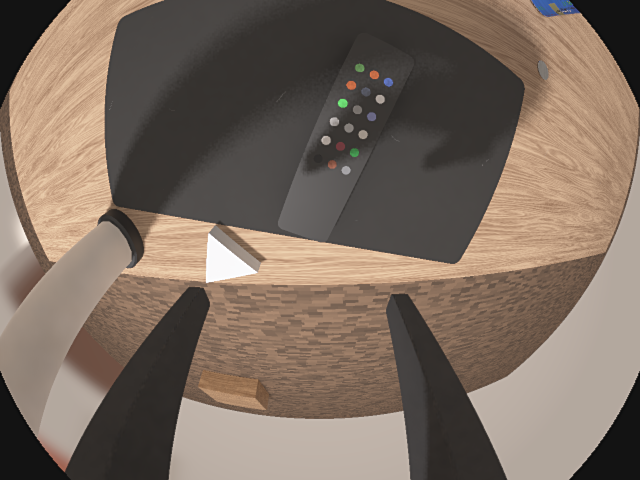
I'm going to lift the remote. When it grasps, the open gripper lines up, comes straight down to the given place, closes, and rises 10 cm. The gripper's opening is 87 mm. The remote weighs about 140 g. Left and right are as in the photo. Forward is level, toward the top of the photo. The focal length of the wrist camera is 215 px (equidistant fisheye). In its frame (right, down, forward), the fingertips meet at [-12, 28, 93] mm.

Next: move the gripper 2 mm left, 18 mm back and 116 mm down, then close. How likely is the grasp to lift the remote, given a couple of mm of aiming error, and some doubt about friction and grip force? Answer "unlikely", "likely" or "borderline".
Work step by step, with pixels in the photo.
Open fingertips: [260, 219] and [351, 220]
Their height above the table: 8 mm
Way in: clear.
The fingers overlap it by 11 mm from their tips.
Width at the pads: 50 mm
Once gripped, the pads press on it about 5° from head-on.
Weight: about 140 g
Center of mass: [341, 140], 80 mm horizontally from the middle of where it's gripped
The pads can hold that.
Answer: likely

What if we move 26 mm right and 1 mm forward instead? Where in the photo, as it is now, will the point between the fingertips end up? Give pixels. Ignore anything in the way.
[352, 300]

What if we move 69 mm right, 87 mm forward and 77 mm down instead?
[409, 105]

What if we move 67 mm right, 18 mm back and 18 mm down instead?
[411, 296]

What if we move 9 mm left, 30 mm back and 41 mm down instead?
[289, 285]
